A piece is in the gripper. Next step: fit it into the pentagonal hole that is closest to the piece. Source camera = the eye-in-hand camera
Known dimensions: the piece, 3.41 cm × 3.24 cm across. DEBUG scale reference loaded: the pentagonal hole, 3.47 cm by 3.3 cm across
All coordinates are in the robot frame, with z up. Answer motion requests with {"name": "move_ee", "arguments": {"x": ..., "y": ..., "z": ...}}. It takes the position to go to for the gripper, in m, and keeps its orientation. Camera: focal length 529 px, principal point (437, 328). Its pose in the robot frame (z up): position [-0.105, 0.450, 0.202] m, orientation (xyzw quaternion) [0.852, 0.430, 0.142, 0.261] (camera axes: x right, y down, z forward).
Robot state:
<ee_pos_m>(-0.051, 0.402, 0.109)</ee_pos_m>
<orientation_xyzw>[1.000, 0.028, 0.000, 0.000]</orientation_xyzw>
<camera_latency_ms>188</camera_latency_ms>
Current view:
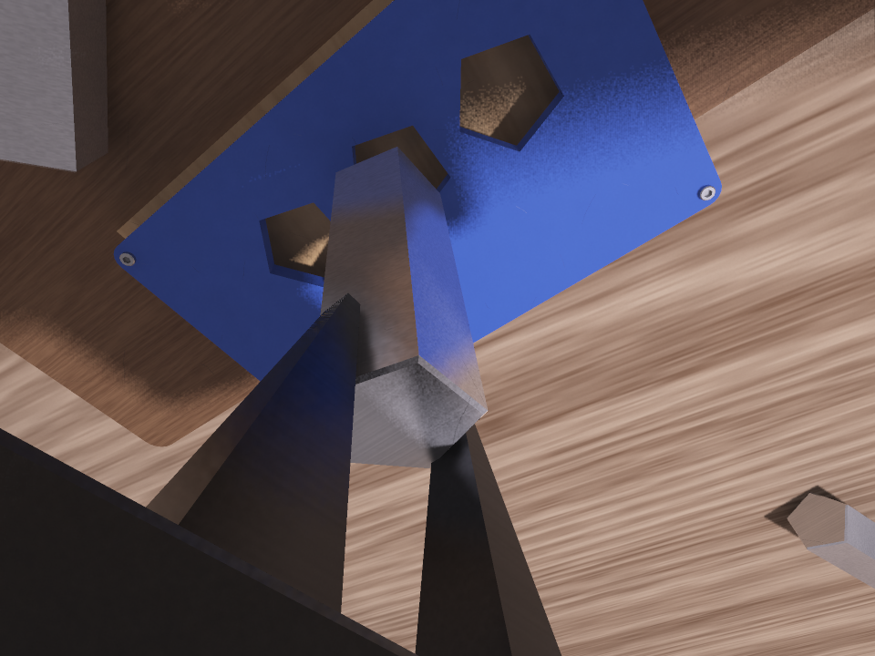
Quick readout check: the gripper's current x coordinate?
-0.051
